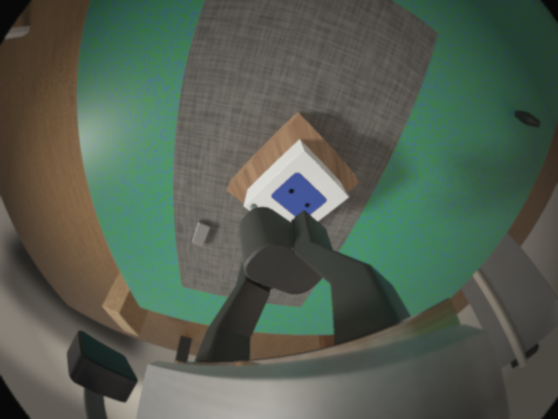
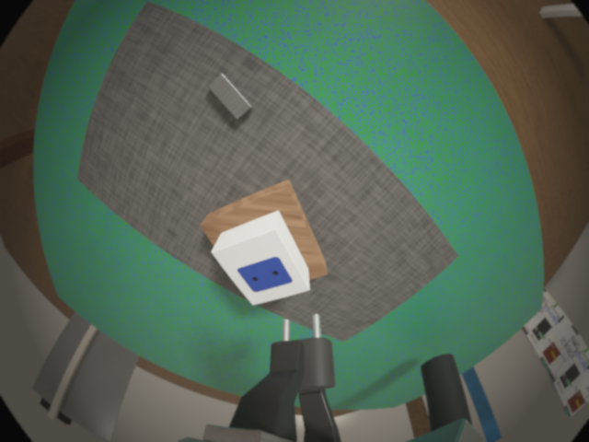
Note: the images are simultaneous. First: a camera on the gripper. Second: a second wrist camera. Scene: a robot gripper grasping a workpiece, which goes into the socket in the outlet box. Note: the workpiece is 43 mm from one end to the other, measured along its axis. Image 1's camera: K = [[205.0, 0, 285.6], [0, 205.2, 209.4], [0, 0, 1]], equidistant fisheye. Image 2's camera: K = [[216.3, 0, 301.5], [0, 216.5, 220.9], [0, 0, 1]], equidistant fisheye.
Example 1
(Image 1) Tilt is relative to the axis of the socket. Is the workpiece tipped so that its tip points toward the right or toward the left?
Its tip points toward the left.
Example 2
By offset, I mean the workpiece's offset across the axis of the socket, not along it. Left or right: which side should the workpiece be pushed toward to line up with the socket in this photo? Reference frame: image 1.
right
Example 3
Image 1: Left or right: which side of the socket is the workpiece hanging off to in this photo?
left
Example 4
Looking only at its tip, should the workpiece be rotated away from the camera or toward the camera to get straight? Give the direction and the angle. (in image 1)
Toward the camera, 4°
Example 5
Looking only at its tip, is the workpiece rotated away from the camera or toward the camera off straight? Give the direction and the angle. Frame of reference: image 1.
Away from the camera, 4°
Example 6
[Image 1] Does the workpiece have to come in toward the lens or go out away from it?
out
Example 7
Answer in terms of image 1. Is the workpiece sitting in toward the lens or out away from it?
in
